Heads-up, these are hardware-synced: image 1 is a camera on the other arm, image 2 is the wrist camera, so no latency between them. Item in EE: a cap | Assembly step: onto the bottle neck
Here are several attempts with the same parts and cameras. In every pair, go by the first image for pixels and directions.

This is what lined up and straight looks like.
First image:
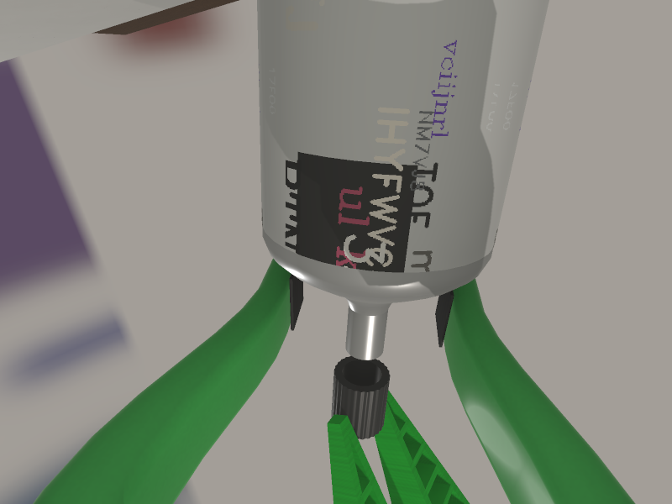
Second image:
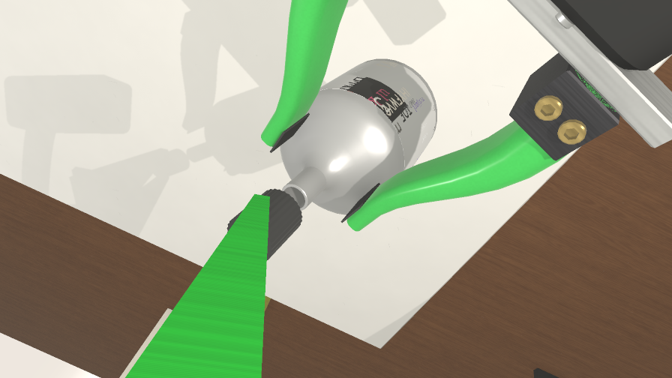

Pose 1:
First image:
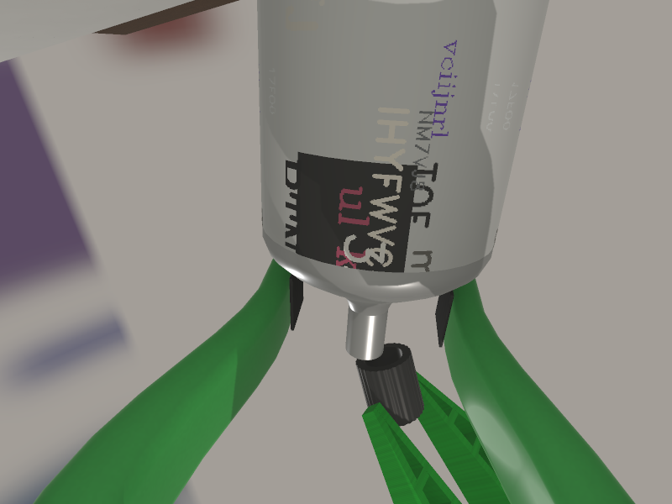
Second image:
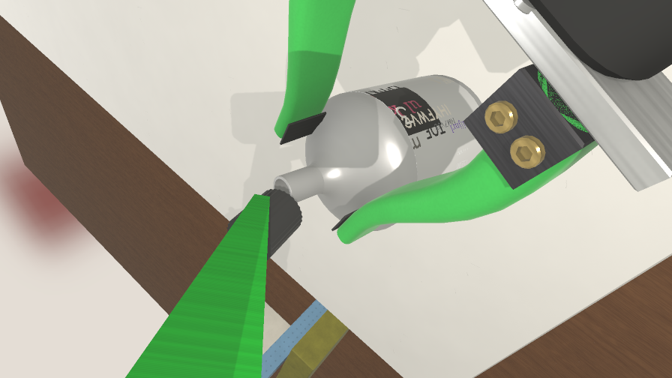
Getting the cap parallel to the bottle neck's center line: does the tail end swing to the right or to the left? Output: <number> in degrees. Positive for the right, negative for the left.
-19

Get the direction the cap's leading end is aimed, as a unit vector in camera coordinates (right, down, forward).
[-0.25, -0.94, -0.21]

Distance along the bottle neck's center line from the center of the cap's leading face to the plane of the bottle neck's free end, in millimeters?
3 mm

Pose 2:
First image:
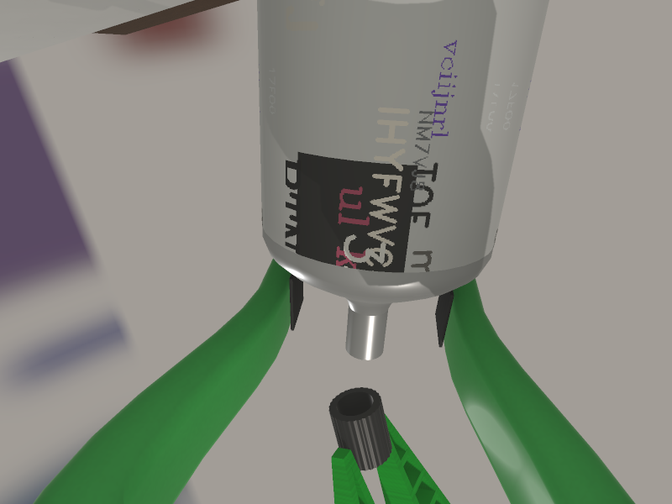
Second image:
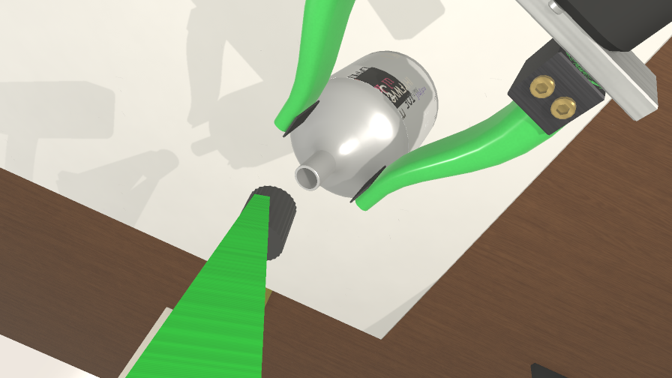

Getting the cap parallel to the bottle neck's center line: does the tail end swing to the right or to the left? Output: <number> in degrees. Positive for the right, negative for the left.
-17

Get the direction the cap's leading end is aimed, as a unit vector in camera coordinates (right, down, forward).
[-0.22, -0.94, -0.27]

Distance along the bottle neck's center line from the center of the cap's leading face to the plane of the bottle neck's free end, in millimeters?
23 mm

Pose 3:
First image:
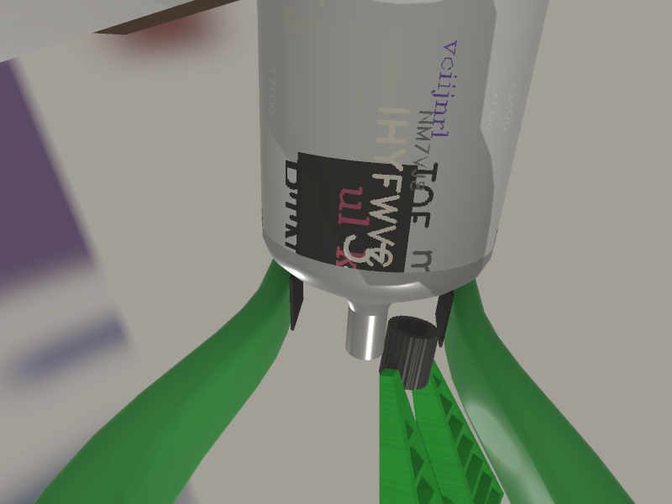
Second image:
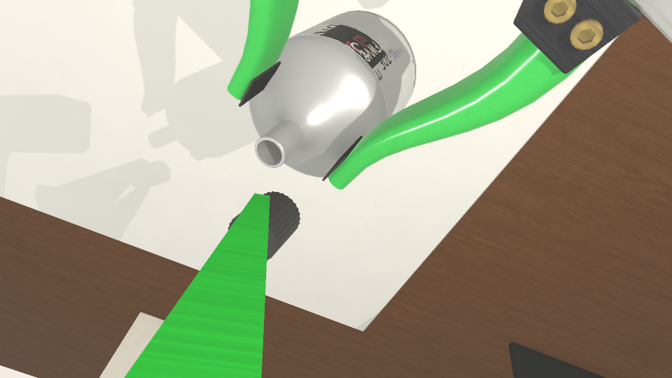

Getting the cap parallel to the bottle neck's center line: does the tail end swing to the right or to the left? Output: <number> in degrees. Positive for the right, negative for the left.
+3

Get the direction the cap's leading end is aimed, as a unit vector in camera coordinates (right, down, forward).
[0.14, -0.95, -0.28]

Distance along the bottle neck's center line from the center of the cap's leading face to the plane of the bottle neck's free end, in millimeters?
2 mm
